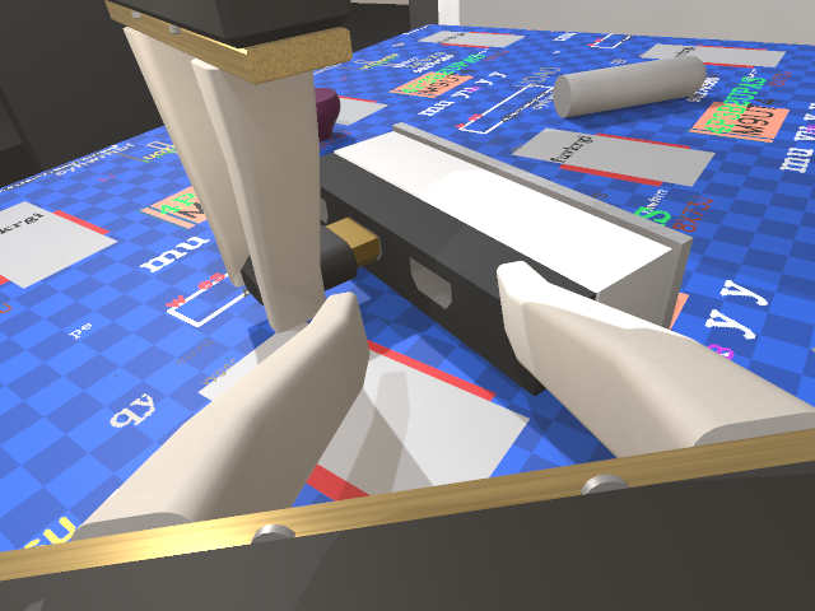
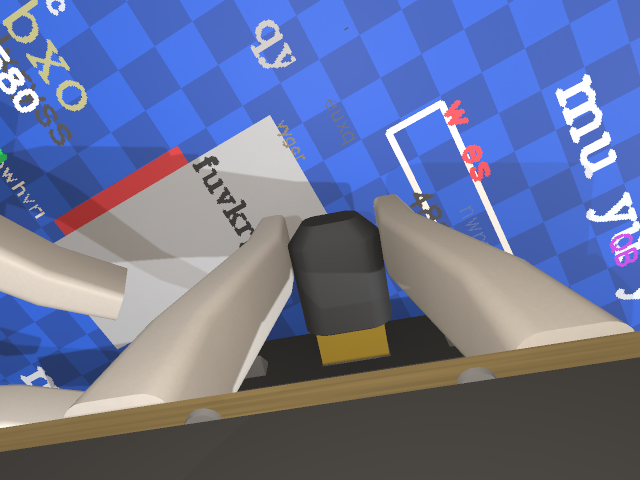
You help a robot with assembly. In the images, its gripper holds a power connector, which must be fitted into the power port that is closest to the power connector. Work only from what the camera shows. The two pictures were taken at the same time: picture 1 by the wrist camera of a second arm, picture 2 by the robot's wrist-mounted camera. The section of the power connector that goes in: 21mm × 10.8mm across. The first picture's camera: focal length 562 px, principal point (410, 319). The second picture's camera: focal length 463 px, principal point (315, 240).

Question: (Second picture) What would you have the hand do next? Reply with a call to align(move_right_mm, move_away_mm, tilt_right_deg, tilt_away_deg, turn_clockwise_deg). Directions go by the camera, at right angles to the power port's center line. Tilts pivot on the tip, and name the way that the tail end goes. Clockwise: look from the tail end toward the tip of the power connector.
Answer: align(0.1, 0.2, 0, 0, 0)
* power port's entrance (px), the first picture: (365, 239)
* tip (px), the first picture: (365, 239)
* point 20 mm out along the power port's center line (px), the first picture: (318, 259)
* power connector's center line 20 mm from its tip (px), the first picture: (318, 259)
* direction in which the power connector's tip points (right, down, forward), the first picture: [0.81, -0.41, 0.42]
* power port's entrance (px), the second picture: (355, 350)
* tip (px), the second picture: (355, 350)
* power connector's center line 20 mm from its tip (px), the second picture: (344, 296)
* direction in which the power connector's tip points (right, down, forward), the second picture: [0.19, 0.92, 0.35]
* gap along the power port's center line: 0.0 cm
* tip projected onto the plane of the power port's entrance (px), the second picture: (355, 351)
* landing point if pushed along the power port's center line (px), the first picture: (365, 239)
